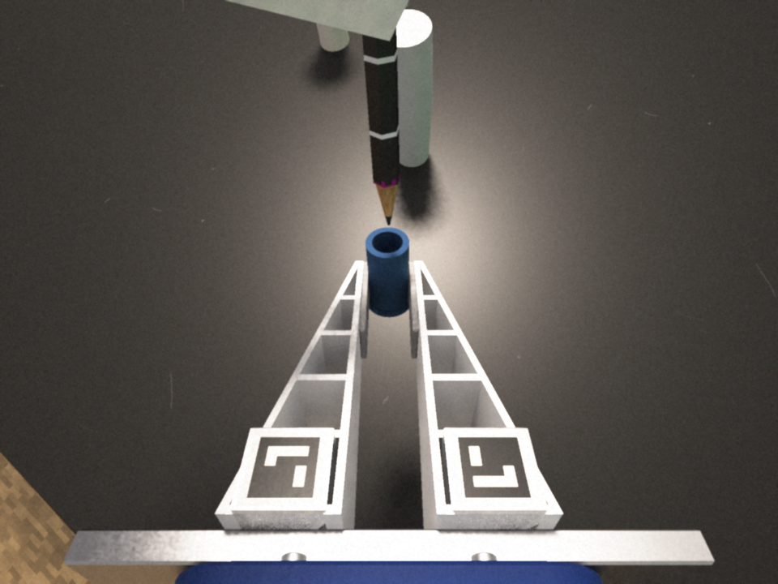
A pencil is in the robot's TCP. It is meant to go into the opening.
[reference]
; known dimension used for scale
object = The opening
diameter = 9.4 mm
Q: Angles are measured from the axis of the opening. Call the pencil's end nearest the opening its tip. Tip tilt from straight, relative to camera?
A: 2° toward the camera.

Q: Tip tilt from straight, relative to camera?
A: 2° toward the camera.

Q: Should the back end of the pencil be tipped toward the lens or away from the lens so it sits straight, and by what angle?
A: Toward the lens, 2°

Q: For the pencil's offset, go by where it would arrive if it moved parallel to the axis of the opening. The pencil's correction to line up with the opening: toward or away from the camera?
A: Away

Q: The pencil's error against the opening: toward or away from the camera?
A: Toward

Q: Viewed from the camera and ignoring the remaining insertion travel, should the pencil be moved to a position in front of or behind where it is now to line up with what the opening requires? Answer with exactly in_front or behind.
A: behind

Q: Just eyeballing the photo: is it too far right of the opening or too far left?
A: It's too far right.

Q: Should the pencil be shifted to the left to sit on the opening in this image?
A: Yes
